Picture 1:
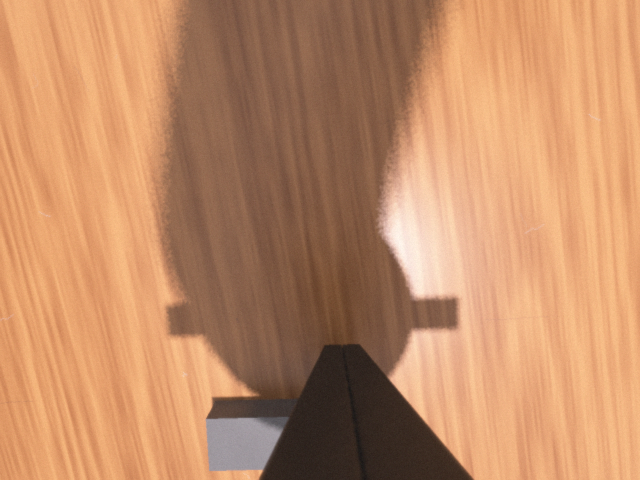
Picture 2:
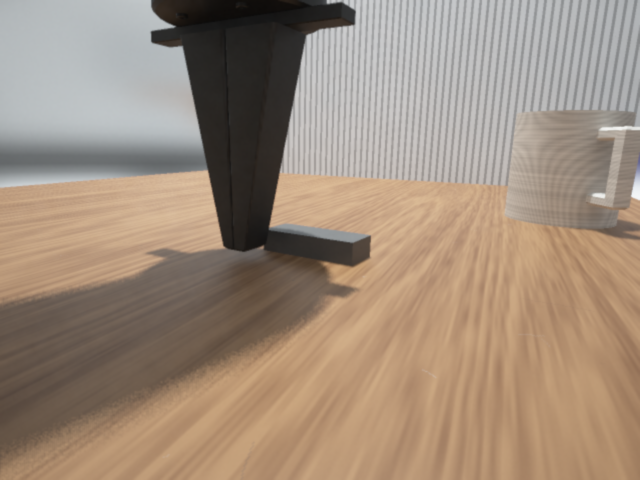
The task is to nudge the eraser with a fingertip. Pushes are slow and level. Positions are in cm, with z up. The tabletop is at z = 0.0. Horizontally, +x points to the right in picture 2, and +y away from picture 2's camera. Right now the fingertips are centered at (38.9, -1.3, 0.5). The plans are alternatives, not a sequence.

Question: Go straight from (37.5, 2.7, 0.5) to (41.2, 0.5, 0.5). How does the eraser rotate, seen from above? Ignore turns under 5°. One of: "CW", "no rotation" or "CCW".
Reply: no rotation

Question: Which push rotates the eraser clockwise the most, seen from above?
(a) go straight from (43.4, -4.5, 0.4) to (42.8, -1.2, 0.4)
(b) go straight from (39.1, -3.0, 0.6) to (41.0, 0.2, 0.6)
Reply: (b)

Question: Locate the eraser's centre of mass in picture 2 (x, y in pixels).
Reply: (316, 242)
